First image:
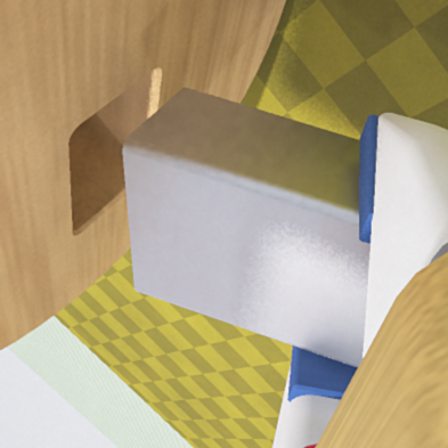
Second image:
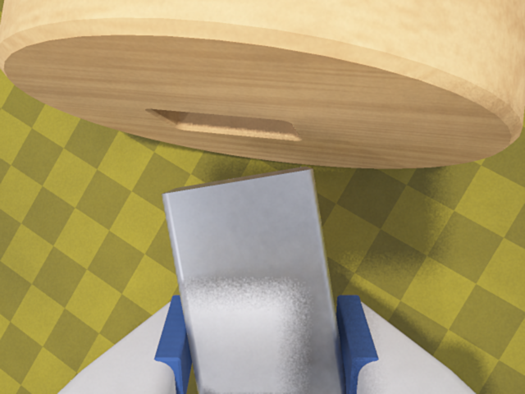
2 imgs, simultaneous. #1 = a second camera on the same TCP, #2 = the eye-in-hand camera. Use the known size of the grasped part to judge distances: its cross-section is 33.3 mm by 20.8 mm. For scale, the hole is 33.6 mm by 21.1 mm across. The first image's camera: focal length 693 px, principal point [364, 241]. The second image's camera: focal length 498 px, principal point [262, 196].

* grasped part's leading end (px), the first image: [160, 191]
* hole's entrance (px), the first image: [115, 156]
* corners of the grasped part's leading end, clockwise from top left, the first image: [121, 141], [188, 83], [189, 228], [135, 295]
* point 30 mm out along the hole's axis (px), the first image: [243, 251]
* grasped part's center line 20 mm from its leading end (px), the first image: [265, 225]
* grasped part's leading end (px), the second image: [238, 179]
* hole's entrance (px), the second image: [226, 125]
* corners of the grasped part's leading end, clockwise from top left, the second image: [159, 194], [176, 187], [305, 166], [313, 168]
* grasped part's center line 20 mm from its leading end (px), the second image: [253, 262]
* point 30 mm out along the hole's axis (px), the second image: [209, 247]
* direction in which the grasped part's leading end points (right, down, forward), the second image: [-0.16, -0.98, -0.09]
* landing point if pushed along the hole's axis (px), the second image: [246, 124]
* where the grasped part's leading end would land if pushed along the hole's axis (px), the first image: [102, 148]

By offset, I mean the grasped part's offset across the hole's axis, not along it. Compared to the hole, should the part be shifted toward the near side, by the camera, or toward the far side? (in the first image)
Toward the far side, 6.8 mm.

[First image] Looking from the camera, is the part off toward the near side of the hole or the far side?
Near side

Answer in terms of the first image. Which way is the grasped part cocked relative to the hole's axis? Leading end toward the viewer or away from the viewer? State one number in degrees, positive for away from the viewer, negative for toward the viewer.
8

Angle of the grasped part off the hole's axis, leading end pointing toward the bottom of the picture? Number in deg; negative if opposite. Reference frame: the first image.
18

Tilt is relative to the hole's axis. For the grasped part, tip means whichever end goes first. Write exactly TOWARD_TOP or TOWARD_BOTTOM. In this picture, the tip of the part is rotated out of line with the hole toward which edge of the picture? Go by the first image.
TOWARD_BOTTOM

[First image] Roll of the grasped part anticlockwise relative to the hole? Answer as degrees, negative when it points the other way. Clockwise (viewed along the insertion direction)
-12

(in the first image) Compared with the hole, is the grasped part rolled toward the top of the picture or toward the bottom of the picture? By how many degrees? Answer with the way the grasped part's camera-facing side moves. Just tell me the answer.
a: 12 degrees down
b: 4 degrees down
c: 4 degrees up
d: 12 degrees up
d

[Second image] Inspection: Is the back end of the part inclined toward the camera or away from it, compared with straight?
The back end is inclined 7° away from the camera.

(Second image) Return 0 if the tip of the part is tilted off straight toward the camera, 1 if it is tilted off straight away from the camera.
0
